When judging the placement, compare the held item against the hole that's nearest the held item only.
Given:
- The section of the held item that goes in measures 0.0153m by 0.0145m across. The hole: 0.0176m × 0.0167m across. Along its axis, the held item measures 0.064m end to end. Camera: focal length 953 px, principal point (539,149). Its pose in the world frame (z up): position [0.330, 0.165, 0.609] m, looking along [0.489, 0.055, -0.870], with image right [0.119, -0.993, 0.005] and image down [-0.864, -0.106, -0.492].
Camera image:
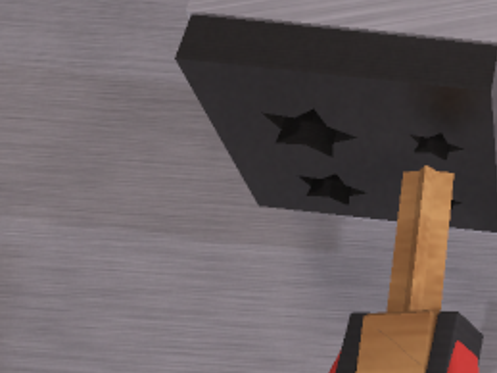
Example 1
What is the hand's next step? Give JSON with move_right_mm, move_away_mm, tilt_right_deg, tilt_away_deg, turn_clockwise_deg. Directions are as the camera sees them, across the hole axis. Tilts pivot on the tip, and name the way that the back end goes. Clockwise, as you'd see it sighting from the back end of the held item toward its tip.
{"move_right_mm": -0.3, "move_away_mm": 0.9, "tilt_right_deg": -5, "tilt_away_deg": -3, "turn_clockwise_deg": 21}
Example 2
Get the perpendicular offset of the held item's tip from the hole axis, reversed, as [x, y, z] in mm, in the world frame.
[0.0, 0.5, -0.8]
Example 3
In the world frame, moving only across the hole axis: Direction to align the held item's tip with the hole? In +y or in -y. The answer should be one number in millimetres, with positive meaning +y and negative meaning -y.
0.5
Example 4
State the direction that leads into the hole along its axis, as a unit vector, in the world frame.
[1.00, 0.00, 0.00]
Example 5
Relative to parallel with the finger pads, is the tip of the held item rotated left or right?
Left
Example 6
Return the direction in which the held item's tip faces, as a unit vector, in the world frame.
[0.99, 0.07, 0.07]
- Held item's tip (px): (429,175)
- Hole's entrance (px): (434,146)
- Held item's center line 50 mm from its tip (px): (412,340)
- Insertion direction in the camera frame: [0.12, -0.86, 0.49]
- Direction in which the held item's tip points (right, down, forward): [0.05, -0.90, 0.43]
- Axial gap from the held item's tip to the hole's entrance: 10.8 mm
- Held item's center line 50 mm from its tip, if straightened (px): (398,335)
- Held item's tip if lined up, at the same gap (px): (428,177)
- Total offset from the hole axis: 0.9 mm
